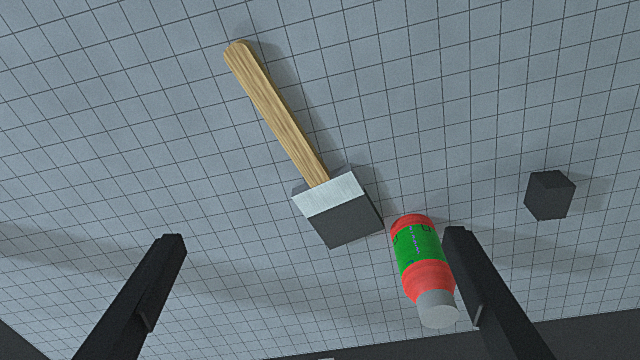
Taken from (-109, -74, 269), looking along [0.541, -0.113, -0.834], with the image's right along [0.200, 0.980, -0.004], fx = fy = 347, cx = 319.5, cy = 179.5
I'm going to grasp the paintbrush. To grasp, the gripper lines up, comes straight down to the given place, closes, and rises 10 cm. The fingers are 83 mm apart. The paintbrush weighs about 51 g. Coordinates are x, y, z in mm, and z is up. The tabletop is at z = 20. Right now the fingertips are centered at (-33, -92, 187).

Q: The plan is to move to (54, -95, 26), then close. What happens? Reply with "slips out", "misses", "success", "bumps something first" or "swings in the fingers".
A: success

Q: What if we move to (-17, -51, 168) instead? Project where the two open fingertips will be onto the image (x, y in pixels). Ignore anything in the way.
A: (318, 223) and (539, 218)

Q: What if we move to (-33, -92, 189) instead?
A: (182, 248) and (444, 242)

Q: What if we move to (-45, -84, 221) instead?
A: (148, 307) and (528, 299)

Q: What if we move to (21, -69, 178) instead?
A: (294, 312) and (492, 309)
